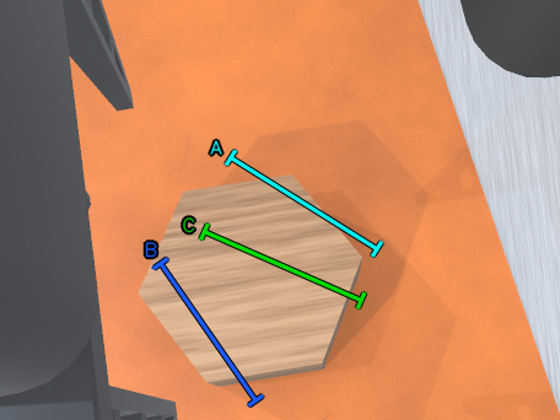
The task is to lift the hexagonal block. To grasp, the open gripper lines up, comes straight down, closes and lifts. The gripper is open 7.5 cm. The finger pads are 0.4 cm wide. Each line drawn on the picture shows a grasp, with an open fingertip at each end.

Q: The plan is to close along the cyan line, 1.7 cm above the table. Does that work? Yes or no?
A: No
